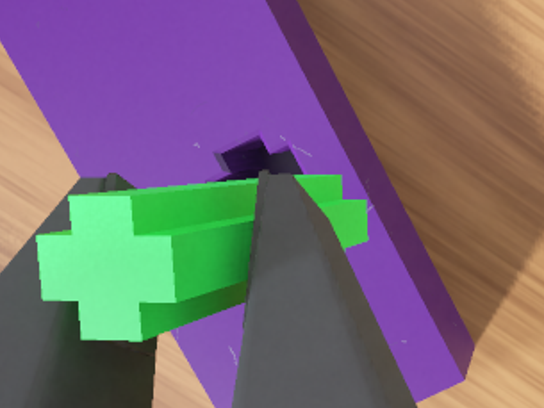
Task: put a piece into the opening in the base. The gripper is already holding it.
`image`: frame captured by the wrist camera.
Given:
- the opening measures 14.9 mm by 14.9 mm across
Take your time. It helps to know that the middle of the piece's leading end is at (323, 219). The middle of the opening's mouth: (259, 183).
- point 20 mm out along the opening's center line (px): (213, 196)
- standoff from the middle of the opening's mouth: 21.3 mm
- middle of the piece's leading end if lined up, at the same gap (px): (209, 197)
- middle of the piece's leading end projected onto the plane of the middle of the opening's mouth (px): (356, 203)
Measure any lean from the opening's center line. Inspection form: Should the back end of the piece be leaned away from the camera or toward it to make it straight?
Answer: The back end should be leaned 8° toward the camera.
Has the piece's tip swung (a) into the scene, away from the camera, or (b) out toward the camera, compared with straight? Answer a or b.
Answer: b
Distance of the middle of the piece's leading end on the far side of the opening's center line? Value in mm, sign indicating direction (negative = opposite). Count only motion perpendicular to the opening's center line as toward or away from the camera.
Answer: -14.5
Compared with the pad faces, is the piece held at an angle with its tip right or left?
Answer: right
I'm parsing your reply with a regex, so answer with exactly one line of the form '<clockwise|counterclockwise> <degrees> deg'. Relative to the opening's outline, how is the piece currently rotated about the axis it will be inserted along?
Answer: clockwise 25 deg
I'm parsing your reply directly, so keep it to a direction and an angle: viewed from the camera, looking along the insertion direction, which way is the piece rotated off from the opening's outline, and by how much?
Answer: clockwise 25°
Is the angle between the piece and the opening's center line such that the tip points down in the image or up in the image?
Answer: down
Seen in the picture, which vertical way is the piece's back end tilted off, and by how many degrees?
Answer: Up, 5°
